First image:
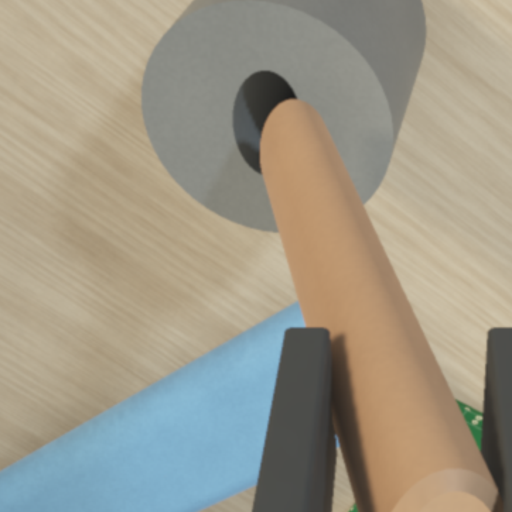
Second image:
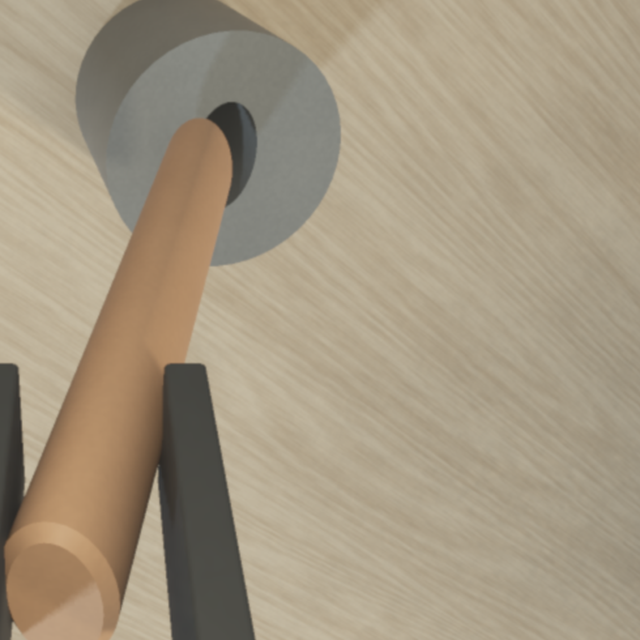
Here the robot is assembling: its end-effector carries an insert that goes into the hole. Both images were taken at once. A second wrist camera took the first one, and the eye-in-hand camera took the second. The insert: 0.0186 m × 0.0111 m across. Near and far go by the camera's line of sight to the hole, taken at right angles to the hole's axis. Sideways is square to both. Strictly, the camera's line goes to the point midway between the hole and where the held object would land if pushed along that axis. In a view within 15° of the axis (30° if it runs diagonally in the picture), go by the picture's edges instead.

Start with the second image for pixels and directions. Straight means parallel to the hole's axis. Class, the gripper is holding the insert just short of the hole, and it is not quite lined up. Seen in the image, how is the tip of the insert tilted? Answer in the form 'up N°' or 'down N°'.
up 7°
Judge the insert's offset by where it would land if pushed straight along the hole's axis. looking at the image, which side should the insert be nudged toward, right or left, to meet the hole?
right
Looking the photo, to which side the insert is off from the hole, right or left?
Left
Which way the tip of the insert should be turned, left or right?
It should be turned to the left.
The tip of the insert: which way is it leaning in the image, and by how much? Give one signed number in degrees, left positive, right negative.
-22°
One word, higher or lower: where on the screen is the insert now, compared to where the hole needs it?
higher
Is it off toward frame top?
Yes
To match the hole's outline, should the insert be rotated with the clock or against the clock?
with
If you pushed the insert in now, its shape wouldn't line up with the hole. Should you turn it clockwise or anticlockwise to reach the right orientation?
Turn it clockwise.
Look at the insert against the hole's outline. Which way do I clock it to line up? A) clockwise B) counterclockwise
A
